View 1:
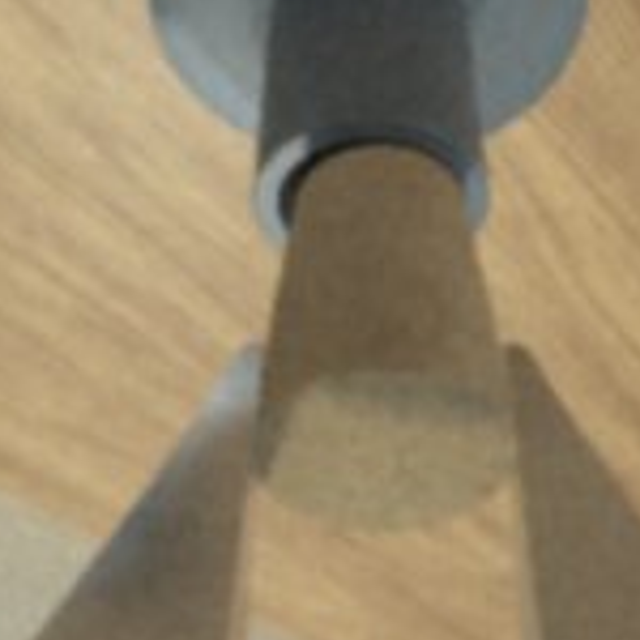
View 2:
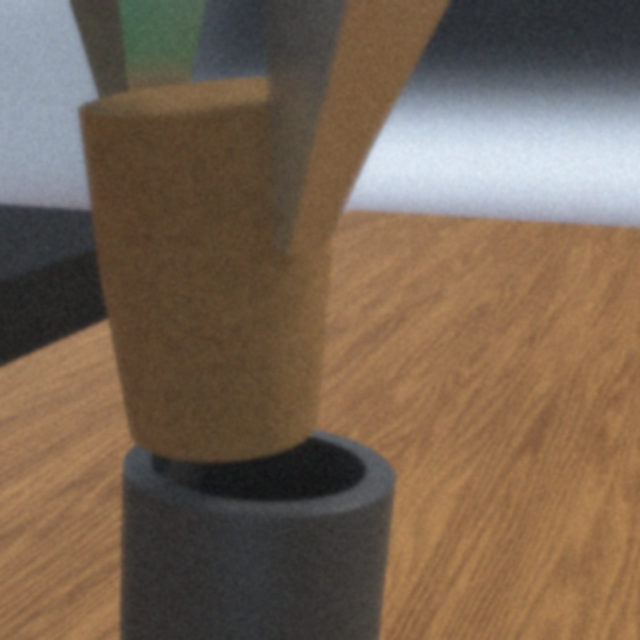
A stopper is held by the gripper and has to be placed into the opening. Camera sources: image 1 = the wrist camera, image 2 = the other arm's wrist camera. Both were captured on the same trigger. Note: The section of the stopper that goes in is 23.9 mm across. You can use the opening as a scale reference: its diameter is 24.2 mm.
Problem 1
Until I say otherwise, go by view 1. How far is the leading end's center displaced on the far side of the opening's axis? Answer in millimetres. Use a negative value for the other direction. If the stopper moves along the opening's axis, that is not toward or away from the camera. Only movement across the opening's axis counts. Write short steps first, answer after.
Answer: View 1: leading end at (380, 212), opening at (371, 205)
View 2: leading end at (222, 424), opening at (257, 462)
Let g be the gap along the axis, d the offset away from view 1's camera, and s the offset to the right in view 1
s ≈ 1.1 mm
In view 1 it looks 0.8 mm out along the axis: 0.74 g + 0.67 d = 0.8
In view 2 it looks -4.1 mm across the axis (right is positive): 0.79 d - 0.61 s = -4.1
Solving: g = 5.0 mm, d = -4.3 mm
Final answer: -4.3

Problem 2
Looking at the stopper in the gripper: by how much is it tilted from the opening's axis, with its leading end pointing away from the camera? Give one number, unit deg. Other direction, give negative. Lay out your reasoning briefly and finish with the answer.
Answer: Leading end at (380, 212)
30 mm back along its center line: (383, 413)
If it were straight, that would be at (384, 433)
The difference has a component of 18.2 px closer to the camera
At about 5.28 px/mm, that's 18.2 / 5.28 = 3.4 mm
Its rear end leans asin(3.4 / 30) = 7° that way, so its leading end points farther from the camera
Final answer: +7
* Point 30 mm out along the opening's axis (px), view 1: (373, 413)
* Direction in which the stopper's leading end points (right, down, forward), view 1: [-0.01, -0.60, 0.80]
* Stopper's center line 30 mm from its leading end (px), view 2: (207, 148)
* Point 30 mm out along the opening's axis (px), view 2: (273, 192)
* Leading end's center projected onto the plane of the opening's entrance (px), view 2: (220, 465)
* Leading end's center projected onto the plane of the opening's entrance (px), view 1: (379, 183)

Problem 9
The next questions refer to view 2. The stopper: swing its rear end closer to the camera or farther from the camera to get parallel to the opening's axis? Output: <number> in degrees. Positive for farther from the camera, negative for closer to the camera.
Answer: +4

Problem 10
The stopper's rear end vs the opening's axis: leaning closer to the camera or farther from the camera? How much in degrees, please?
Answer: Closer, 4°
